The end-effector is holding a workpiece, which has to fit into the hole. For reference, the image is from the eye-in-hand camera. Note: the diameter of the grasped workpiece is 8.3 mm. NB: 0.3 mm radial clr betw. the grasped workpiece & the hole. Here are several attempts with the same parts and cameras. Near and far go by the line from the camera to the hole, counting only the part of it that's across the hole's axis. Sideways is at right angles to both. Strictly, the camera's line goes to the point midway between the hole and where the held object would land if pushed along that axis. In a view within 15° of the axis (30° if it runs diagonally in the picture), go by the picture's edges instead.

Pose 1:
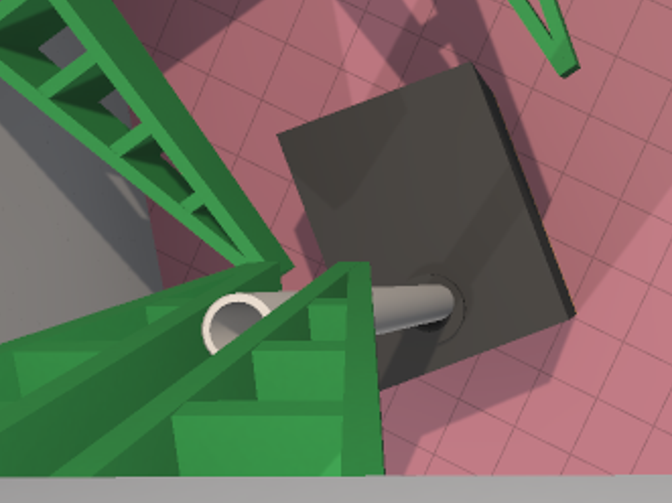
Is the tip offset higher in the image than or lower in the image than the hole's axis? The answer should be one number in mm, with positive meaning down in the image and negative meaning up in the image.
-1.6
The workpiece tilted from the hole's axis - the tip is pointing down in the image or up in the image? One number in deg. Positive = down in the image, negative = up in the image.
0

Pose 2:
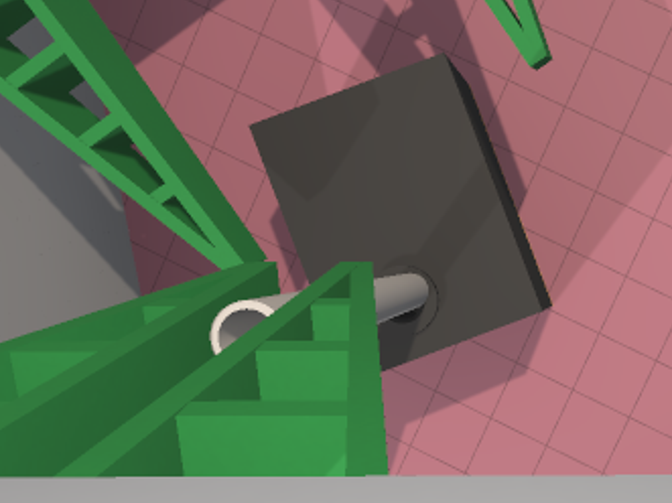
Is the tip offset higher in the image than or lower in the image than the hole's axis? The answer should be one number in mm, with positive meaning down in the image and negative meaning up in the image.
-2.3
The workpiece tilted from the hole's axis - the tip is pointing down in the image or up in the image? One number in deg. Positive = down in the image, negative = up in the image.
-1

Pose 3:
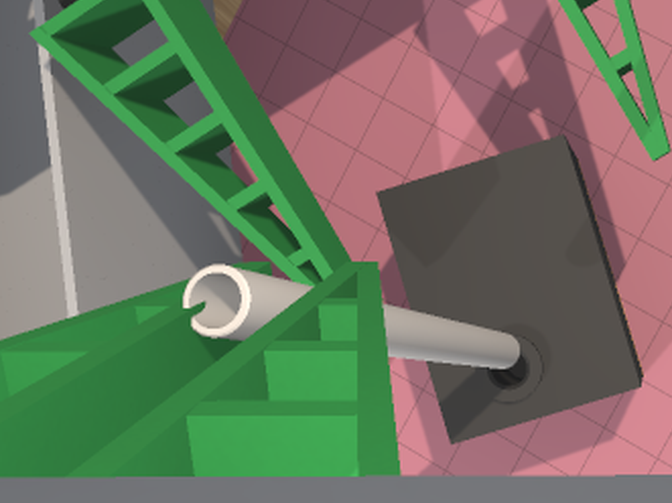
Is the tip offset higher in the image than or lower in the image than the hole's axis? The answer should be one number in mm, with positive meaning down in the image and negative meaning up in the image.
-4.8
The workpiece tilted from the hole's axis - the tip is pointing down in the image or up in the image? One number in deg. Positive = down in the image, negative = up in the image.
5

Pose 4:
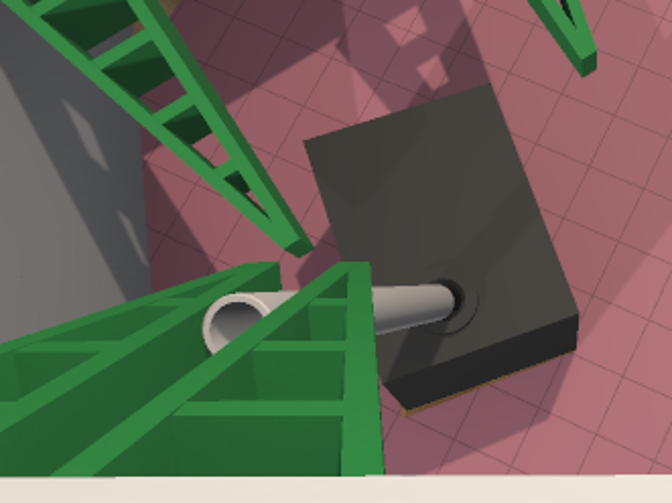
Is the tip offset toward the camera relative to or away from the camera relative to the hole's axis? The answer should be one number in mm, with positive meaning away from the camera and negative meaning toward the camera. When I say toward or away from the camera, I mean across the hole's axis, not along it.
-1.0
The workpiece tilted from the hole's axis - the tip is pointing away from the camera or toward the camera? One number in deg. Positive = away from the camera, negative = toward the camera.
14

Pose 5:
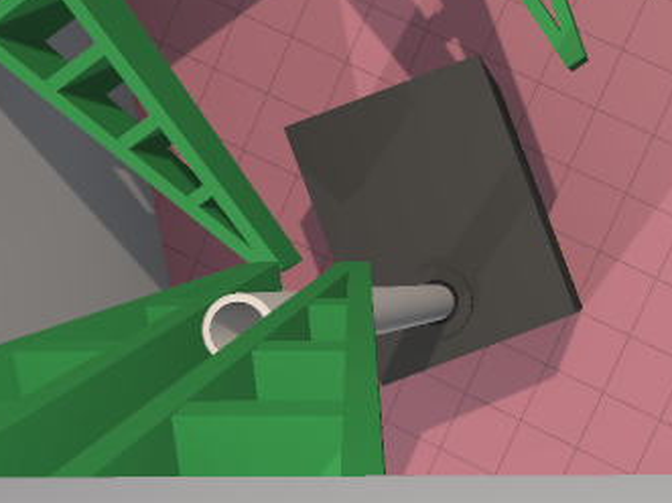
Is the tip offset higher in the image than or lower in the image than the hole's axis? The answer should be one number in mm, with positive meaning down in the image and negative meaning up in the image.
0.0
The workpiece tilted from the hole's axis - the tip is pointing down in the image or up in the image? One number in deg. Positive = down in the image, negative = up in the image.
0

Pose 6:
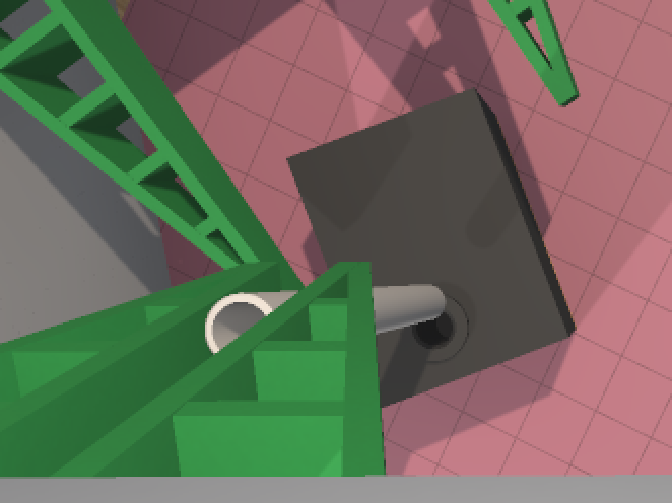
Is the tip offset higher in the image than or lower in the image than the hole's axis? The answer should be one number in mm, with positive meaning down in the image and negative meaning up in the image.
-6.3
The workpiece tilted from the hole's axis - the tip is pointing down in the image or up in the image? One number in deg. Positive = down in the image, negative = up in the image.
0
